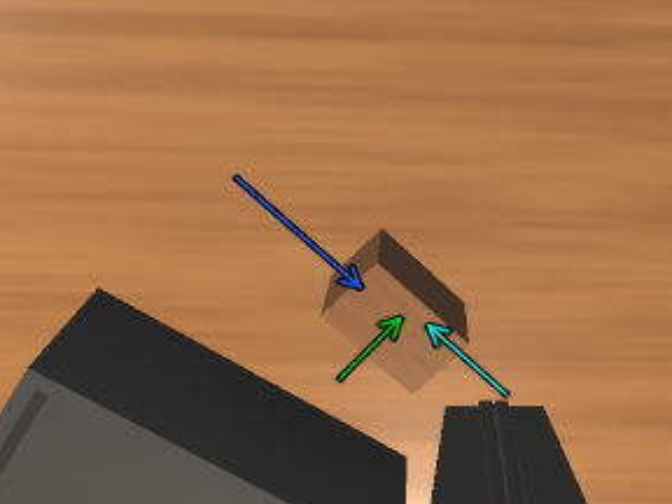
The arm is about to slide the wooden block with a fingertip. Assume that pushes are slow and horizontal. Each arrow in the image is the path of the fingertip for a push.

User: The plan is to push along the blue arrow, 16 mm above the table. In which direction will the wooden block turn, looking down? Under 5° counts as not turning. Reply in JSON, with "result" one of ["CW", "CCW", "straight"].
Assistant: {"result": "straight"}
